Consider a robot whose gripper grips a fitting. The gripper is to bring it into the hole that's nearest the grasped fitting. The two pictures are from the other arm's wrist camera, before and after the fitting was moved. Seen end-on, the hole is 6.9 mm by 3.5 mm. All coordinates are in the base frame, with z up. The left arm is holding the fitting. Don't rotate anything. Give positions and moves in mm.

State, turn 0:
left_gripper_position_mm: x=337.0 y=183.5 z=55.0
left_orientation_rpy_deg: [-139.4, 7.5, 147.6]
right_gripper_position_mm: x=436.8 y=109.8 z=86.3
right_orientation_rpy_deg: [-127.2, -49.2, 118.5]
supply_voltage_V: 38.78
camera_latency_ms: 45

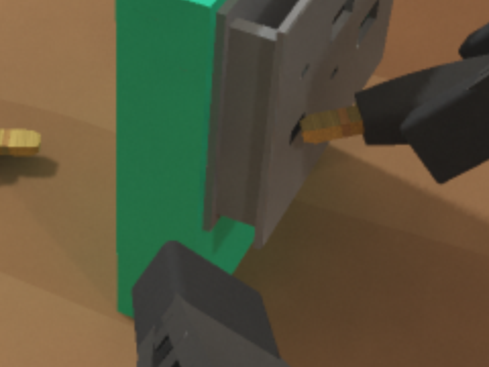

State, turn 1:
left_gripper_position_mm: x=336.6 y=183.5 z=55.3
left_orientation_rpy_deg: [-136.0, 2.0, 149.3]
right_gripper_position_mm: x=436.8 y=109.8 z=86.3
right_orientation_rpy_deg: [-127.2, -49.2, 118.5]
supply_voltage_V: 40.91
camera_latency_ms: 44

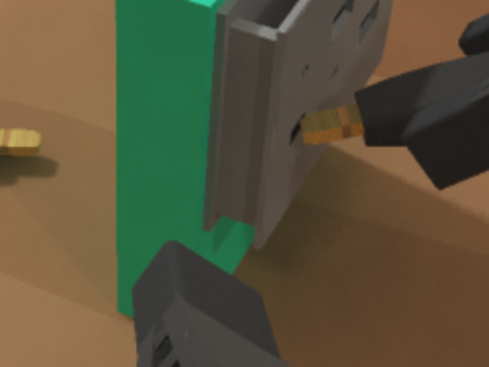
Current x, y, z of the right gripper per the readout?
x=436.8 y=109.8 z=86.3
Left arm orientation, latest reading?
[-136.0, 2.0, 149.3]
